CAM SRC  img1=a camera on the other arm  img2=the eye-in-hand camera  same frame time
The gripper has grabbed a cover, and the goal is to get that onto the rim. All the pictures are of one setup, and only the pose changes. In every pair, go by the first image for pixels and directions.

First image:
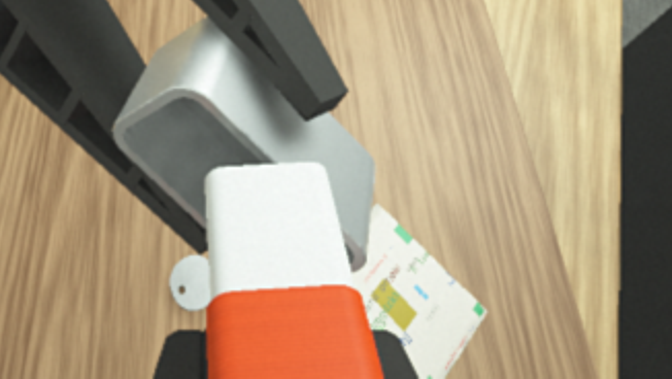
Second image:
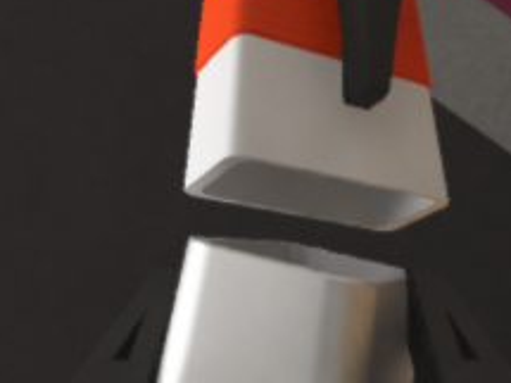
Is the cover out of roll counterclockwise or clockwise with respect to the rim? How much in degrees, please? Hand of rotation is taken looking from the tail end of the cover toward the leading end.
Clockwise, 44°
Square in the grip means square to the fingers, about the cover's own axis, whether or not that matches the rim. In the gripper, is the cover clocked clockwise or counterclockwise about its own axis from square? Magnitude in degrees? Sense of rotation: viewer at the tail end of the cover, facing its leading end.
Counterclockwise, 17°
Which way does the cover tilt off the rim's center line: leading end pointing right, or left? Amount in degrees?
Left, 20°

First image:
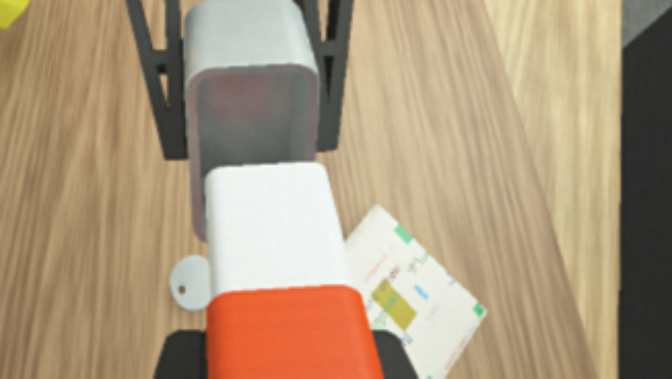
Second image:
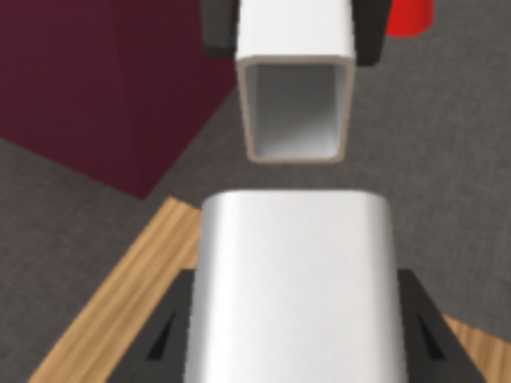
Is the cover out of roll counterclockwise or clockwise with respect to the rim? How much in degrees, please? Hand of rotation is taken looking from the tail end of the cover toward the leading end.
0°
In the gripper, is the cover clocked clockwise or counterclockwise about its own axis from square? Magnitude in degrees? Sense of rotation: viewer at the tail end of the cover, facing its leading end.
0°
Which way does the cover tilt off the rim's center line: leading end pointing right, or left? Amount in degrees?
0°

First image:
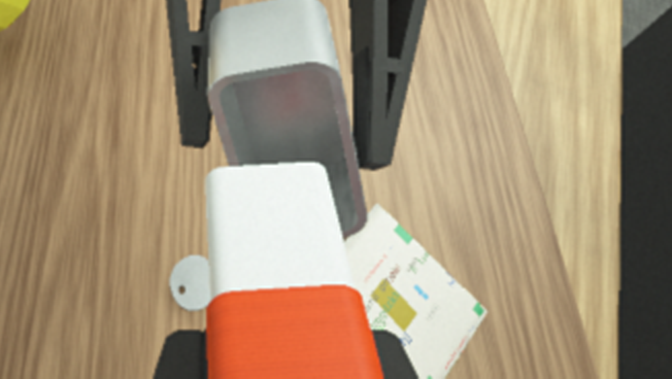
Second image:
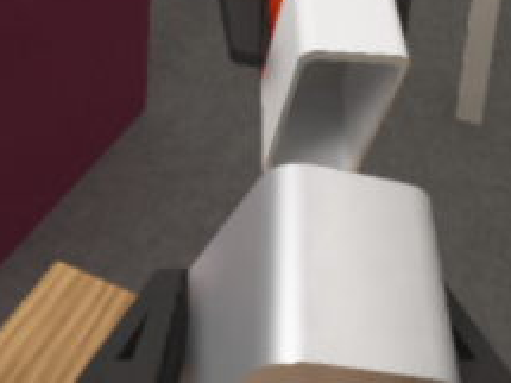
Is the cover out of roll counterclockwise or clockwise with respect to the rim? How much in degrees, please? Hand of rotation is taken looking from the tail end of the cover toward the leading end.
Clockwise, 12°
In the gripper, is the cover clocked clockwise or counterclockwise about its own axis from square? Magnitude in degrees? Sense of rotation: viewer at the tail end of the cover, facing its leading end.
Clockwise, 22°
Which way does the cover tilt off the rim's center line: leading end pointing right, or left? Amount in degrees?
Left, 4°

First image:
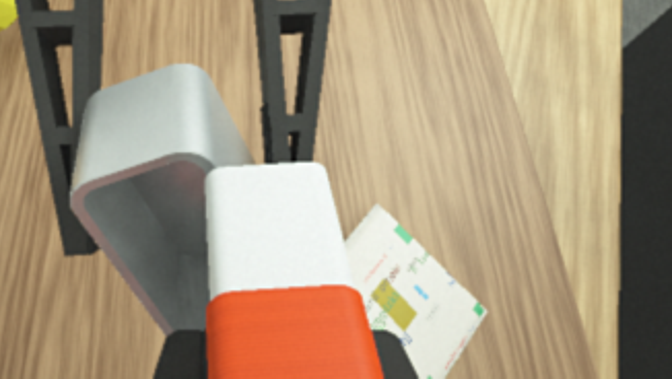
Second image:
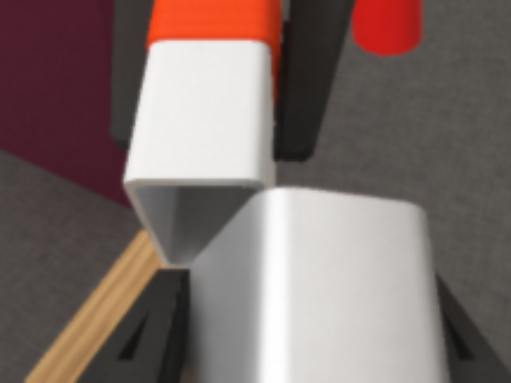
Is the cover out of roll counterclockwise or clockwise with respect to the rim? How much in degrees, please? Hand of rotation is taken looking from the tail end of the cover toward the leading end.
Clockwise, 21°
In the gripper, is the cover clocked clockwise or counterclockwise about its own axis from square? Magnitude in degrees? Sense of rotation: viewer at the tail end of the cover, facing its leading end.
Clockwise, 21°
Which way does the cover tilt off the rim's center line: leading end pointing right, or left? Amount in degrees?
0°

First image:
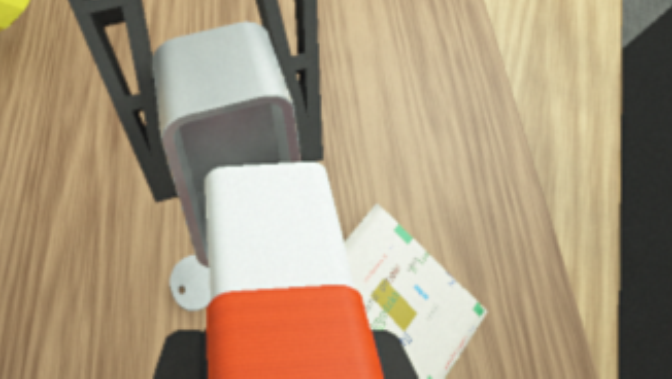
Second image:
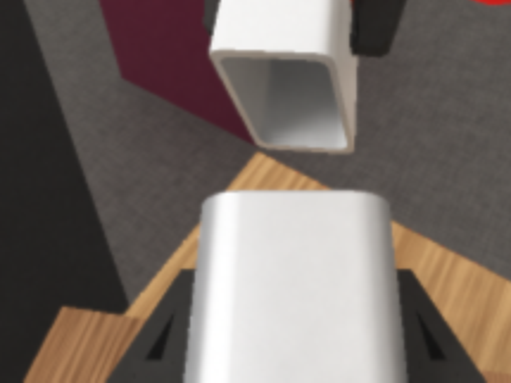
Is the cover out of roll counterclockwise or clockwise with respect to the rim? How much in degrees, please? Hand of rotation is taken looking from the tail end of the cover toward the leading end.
Clockwise, 8°
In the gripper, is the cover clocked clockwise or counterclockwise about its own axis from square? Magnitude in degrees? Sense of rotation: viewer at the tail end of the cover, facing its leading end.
0°
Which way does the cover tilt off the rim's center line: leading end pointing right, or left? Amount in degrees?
Right, 6°
